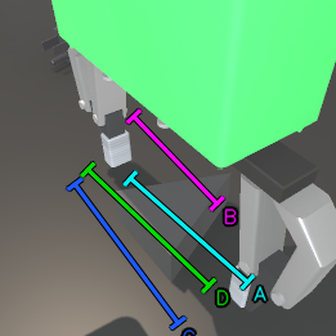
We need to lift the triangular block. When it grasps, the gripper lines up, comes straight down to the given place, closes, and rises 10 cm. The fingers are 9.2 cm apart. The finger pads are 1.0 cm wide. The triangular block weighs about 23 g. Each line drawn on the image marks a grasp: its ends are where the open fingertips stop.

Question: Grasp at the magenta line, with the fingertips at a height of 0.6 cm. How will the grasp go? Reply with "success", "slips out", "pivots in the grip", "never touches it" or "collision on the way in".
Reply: collision on the way in
